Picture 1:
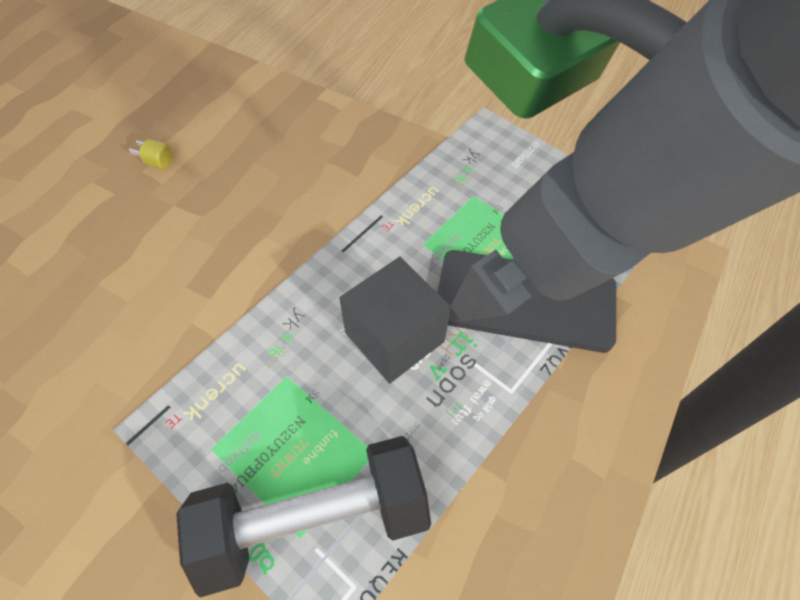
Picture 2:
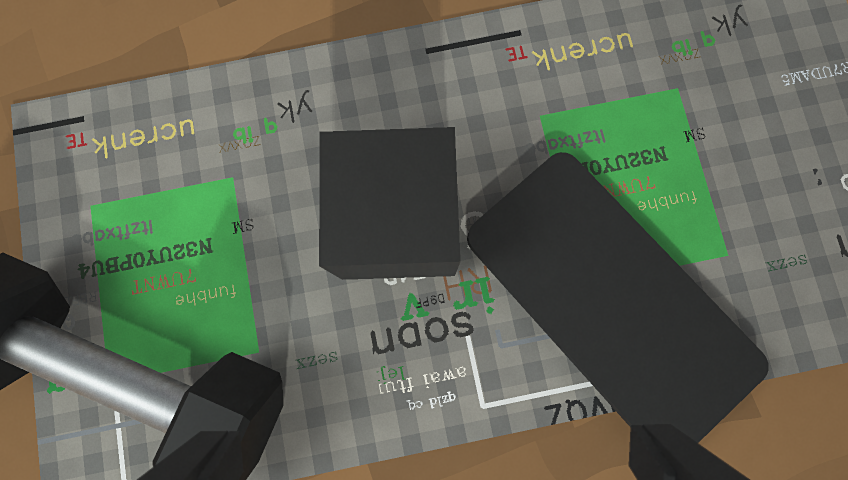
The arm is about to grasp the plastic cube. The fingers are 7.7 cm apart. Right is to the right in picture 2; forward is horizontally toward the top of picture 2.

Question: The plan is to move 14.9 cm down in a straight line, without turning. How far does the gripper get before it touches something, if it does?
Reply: All the way
